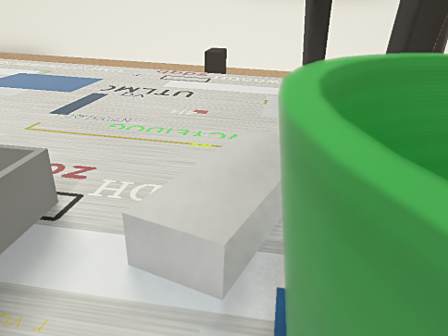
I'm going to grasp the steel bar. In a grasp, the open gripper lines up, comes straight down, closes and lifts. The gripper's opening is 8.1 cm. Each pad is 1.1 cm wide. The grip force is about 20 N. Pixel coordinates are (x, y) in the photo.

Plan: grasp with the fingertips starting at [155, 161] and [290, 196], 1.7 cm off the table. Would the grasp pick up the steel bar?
Yes.
